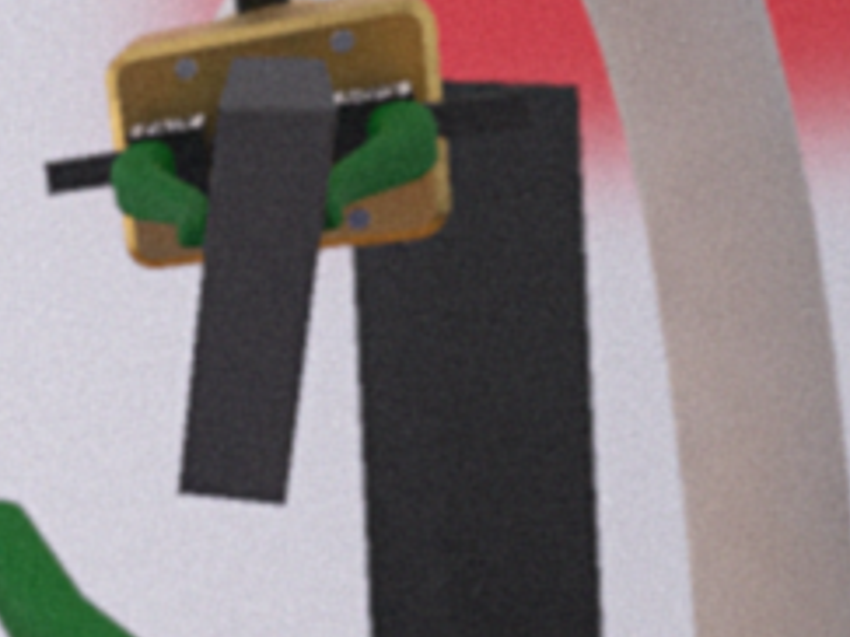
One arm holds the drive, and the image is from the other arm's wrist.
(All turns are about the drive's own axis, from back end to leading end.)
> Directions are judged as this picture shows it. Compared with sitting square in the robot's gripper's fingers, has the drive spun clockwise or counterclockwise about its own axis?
Clockwise
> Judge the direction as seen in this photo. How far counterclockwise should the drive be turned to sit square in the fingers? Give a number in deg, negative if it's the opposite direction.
11
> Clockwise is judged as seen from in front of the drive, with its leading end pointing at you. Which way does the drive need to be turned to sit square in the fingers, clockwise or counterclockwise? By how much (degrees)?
Counterclockwise, 11°
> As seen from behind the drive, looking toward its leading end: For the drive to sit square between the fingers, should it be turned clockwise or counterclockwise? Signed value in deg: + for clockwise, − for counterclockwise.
11
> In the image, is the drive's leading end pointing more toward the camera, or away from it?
Toward
